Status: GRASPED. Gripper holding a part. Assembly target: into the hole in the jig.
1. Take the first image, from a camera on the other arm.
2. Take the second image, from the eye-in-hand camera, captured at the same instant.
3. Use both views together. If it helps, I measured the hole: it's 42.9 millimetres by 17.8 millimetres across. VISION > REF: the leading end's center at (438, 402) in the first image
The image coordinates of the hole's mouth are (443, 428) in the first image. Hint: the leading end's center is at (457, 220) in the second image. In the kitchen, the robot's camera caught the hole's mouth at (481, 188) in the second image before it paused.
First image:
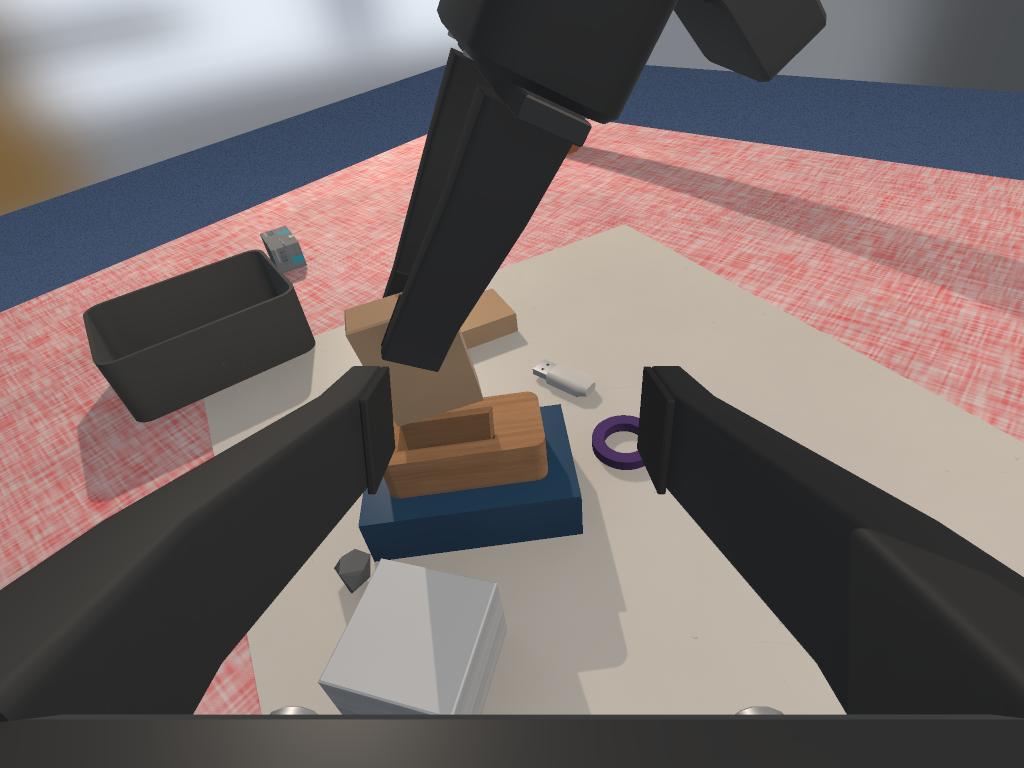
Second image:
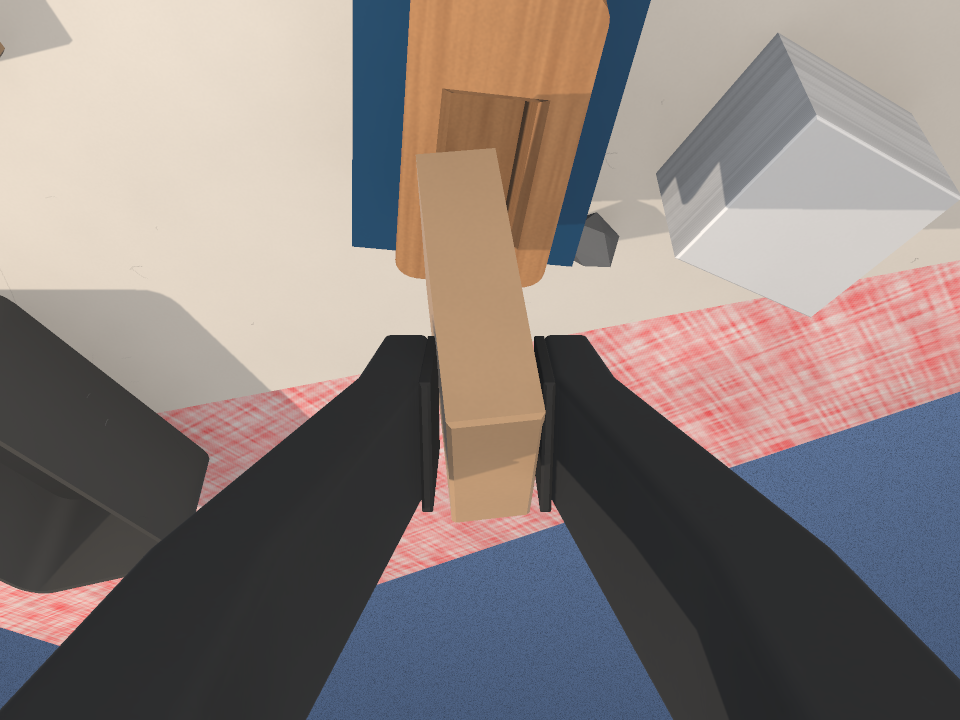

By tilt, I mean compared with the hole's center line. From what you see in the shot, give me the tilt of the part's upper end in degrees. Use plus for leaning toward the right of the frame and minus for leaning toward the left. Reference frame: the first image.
-7°

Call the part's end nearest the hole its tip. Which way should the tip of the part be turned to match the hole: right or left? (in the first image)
Left

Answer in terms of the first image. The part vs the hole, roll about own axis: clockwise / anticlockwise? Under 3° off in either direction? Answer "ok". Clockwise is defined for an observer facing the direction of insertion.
Anticlockwise

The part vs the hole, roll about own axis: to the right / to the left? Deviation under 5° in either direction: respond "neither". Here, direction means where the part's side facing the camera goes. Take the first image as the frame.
Right

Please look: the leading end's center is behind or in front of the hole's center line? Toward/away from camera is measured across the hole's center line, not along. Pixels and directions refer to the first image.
Behind

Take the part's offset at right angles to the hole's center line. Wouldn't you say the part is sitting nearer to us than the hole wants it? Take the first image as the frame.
No

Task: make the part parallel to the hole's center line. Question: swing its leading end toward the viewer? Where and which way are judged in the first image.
Yes

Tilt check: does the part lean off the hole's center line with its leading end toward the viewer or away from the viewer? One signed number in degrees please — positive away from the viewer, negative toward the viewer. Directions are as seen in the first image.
7

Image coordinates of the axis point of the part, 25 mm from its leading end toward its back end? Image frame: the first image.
(422, 365)

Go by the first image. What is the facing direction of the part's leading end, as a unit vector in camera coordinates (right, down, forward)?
[0.19, 0.65, 0.74]

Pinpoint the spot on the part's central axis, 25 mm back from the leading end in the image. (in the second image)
(470, 316)

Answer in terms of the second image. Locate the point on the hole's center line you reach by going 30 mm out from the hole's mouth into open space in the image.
(482, 284)

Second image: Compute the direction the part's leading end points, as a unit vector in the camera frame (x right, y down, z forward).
[-0.12, -0.84, 0.53]

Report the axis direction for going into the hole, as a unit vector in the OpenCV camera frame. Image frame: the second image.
[0.00, -0.77, 0.64]

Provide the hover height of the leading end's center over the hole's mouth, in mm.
11.7

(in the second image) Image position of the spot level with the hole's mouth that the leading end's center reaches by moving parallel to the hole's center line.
(458, 185)

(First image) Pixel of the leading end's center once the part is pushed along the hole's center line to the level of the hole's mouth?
(443, 420)

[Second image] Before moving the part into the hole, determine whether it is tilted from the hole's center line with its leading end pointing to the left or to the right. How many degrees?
7° left

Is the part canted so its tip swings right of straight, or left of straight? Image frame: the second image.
Left
